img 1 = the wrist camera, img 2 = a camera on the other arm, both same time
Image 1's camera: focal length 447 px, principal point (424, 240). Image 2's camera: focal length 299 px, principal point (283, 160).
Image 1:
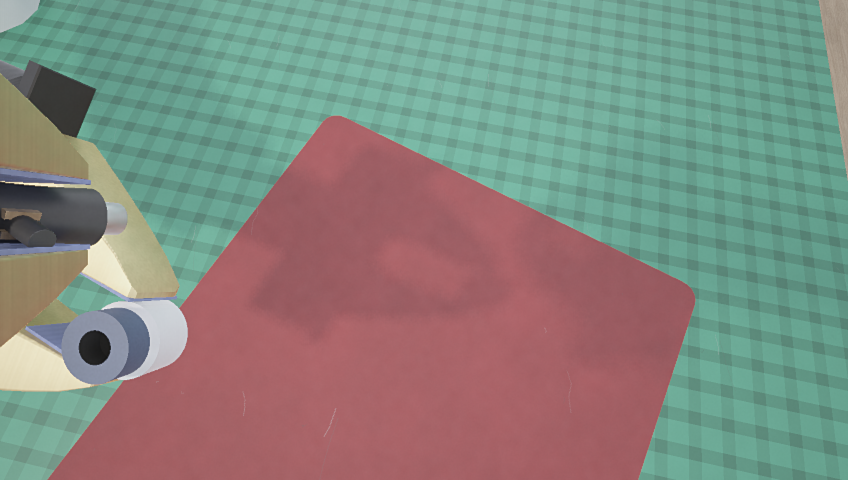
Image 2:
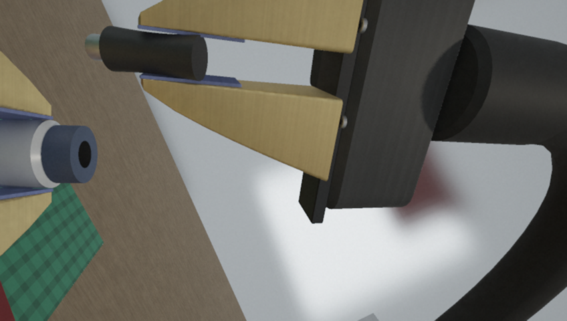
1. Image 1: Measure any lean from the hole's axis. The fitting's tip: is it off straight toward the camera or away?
Toward, by 16°.
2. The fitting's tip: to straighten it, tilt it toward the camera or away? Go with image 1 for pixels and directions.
Away, by 16°.
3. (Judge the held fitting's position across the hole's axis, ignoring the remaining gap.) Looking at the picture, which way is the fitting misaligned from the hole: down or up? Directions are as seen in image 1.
Up
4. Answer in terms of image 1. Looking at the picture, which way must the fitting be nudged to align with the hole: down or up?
Down
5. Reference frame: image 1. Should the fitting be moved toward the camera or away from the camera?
away from the camera
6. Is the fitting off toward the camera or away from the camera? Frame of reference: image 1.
toward the camera
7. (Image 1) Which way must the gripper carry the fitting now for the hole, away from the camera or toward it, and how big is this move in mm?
Away from the camera, 12.5 mm.
